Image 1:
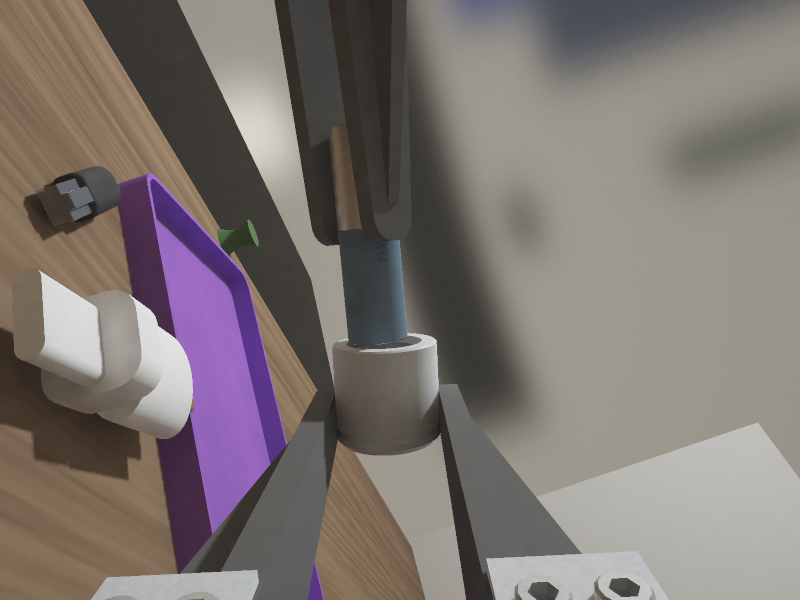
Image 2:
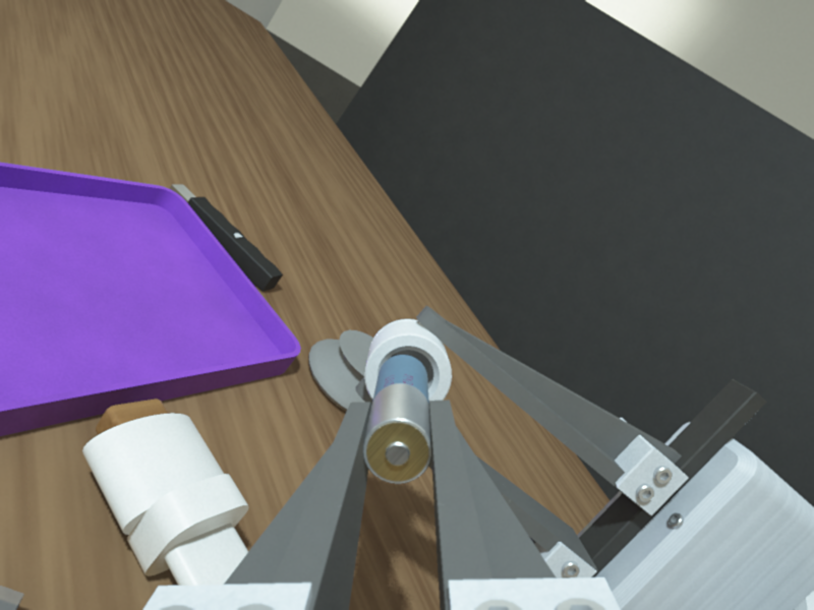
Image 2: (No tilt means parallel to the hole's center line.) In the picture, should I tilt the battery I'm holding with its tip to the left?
Yes
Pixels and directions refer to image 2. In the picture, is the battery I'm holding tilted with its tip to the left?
No
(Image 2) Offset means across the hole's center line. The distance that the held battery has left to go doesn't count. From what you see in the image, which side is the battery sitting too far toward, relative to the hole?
The left
